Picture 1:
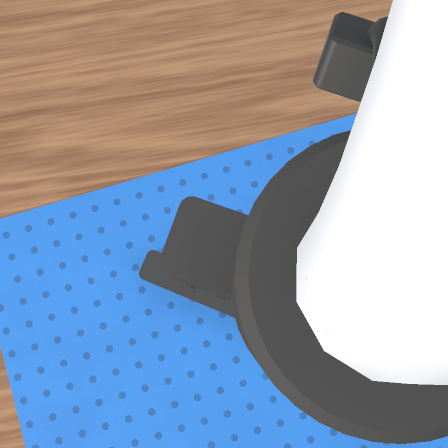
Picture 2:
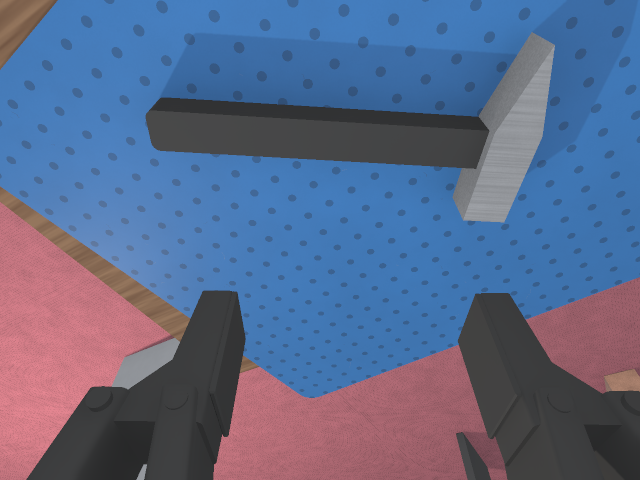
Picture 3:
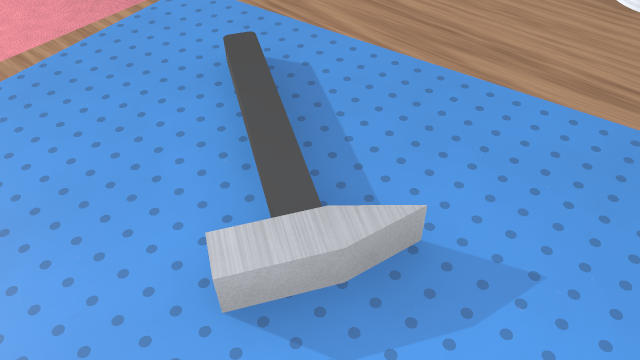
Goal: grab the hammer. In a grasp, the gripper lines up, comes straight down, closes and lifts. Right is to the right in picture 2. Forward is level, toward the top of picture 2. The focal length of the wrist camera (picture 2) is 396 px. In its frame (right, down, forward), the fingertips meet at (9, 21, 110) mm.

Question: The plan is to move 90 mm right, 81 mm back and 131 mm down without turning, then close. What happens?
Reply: The fingers miss it, and close on air.

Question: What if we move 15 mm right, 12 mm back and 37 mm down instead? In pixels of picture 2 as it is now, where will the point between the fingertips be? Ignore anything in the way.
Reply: (386, 259)

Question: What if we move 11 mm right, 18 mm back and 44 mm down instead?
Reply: (371, 258)
